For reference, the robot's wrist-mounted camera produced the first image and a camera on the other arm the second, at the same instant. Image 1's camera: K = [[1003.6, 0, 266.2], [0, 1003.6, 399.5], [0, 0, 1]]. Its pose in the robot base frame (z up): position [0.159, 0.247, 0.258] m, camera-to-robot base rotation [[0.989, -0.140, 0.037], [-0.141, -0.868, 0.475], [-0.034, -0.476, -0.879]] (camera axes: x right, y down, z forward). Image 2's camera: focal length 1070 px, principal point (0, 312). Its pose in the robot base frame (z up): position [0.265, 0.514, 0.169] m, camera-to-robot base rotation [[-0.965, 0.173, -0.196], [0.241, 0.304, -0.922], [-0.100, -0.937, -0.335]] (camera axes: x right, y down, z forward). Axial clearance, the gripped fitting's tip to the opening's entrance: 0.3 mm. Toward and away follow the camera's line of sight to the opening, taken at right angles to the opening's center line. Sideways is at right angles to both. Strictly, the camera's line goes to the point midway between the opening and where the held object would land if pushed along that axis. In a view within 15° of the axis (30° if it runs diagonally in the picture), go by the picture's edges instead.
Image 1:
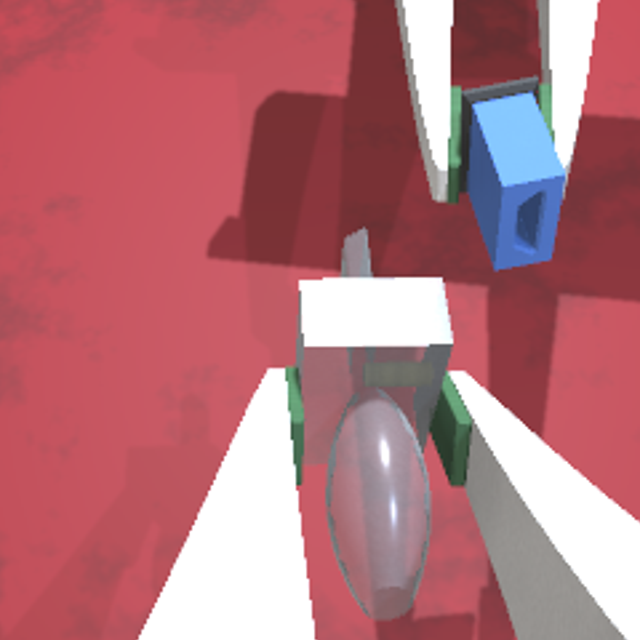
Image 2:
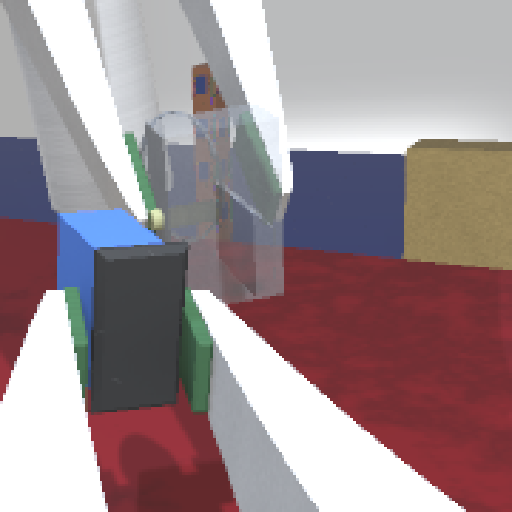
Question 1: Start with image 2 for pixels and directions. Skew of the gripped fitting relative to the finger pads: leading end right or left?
right
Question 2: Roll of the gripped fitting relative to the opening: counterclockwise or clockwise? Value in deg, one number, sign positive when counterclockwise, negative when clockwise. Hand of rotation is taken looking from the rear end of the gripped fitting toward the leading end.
-8
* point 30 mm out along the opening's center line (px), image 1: (579, 362)
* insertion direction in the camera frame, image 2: [0.25, 0.37, -0.90]
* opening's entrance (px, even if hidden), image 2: (88, 277)
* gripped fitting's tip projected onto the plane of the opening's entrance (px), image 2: (265, 255)
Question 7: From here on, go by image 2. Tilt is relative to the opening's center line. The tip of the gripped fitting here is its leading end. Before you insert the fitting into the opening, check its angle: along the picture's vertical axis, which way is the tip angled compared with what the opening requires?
Down
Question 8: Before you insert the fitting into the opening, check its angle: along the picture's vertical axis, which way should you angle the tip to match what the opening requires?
Up
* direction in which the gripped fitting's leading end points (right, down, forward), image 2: [0.14, 0.39, -0.91]
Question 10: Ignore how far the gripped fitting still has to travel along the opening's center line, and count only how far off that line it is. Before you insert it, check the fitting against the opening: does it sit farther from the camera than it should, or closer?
Farther
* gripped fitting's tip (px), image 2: (264, 255)
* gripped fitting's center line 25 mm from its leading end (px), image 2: (217, 210)
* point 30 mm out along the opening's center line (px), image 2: (37, 224)
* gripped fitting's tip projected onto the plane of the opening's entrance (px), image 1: (351, 255)
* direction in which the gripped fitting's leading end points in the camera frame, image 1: [-0.03, -0.84, 0.54]
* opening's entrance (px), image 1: (528, 225)
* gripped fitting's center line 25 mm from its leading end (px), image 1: (364, 371)
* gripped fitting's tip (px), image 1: (352, 256)
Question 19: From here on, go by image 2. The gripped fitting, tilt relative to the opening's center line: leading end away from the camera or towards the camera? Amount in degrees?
4° towards
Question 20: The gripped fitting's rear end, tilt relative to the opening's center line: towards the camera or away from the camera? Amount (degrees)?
4° away
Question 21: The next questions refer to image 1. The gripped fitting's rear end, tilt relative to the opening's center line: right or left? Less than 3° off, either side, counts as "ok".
left
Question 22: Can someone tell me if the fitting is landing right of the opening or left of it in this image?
It's landing left of it.
